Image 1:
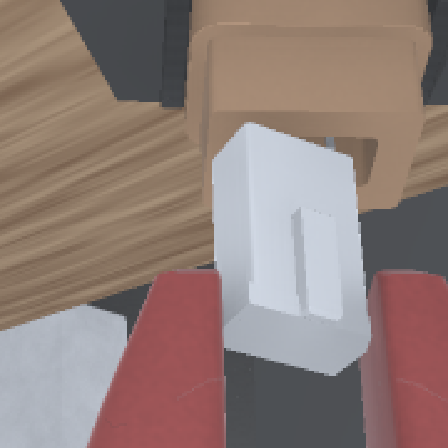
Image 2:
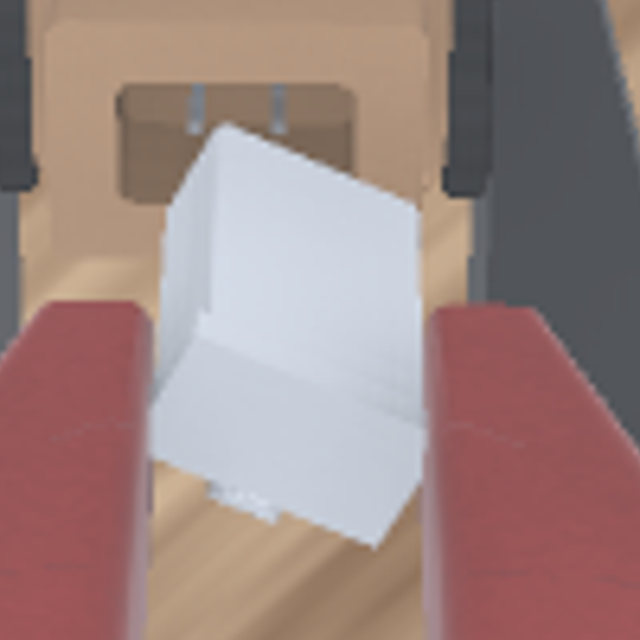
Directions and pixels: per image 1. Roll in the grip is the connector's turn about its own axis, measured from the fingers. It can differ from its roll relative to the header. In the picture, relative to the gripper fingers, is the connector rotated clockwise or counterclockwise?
It's rotated clockwise.
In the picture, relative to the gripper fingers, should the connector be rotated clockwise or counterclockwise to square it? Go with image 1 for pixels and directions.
It should be rotated counterclockwise.
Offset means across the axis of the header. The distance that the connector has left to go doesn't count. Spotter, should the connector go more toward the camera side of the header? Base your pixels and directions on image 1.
No
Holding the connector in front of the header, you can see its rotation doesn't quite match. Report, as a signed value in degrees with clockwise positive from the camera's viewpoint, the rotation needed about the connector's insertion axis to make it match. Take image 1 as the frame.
-26 degrees
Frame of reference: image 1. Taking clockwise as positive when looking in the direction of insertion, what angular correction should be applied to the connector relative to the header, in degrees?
-26°
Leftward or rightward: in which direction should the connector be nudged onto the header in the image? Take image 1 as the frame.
Rightward
